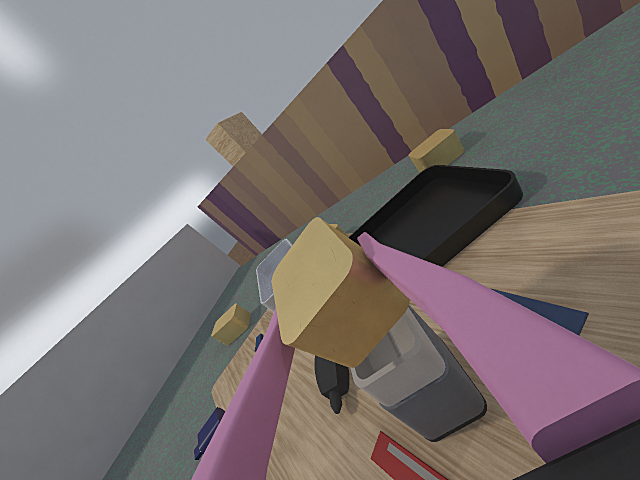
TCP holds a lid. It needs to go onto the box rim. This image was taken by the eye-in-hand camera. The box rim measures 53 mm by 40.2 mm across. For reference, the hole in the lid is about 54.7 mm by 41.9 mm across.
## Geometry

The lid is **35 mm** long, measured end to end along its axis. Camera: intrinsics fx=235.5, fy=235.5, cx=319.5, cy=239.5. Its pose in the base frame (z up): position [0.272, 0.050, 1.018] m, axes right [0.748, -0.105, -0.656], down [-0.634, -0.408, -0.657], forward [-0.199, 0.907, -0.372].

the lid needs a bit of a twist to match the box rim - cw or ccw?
cw
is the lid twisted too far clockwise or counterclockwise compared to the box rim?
counterclockwise
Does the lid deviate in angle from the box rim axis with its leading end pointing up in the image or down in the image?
Up
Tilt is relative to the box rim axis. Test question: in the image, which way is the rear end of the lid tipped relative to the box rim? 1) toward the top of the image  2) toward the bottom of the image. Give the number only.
2
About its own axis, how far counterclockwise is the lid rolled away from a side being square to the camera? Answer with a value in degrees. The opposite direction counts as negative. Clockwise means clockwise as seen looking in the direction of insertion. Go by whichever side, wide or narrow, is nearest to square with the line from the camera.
-19
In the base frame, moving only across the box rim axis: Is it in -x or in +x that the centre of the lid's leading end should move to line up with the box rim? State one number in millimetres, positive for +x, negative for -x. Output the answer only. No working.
-5.3
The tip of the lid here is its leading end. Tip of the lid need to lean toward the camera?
Yes
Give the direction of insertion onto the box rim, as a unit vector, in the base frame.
[0.00, 0.00, -1.00]
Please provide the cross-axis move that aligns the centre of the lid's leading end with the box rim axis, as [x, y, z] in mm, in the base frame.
[-5.3, -0.5, 0.0]
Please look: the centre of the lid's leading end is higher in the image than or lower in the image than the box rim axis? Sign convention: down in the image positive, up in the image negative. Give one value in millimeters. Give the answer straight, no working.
-5.2
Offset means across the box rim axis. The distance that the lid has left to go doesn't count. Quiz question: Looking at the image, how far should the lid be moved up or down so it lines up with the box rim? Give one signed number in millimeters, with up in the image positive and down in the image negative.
-5.2 mm
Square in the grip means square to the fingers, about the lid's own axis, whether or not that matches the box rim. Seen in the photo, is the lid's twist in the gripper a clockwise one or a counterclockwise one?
It's a counterclockwise twist.
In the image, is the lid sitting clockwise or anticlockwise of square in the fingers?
anticlockwise
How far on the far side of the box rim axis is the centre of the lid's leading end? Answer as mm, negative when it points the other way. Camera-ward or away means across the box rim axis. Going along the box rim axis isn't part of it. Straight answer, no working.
-1.2
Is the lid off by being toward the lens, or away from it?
Toward the lens, 1.2 mm.
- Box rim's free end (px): x=372, y=327
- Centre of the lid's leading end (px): x=354, y=298
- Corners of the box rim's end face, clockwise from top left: x=337, y=315, x=384, y=279, x=427, y=346, x=356, y=392
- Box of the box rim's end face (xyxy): [337, 279, 427, 392]
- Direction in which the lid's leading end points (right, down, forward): [0.76, 0.49, 0.44]
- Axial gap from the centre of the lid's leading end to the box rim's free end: 23.5 mm
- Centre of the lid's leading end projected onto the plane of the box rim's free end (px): x=380, y=321
